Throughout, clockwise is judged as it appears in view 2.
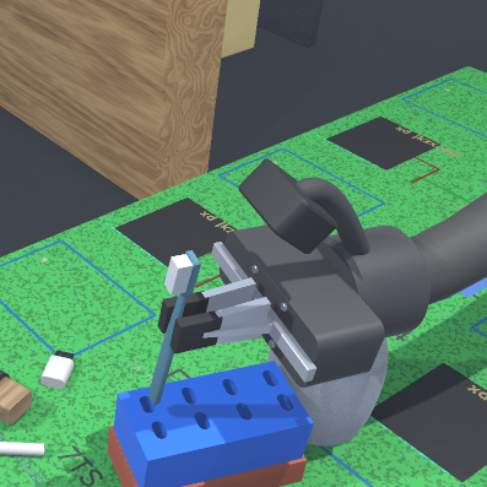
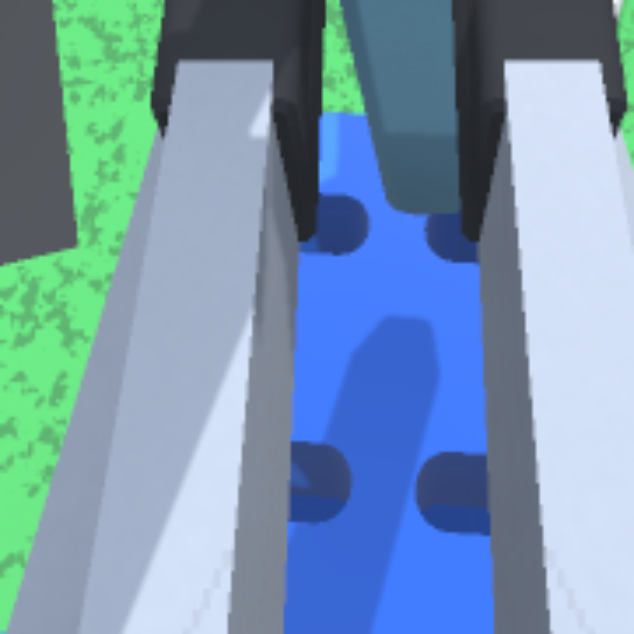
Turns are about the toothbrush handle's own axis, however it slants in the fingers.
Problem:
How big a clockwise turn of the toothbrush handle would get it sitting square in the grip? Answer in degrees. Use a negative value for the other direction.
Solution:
1

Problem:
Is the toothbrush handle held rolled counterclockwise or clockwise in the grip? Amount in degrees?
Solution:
Counterclockwise, 1°

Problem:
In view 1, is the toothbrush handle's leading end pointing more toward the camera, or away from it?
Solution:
Away
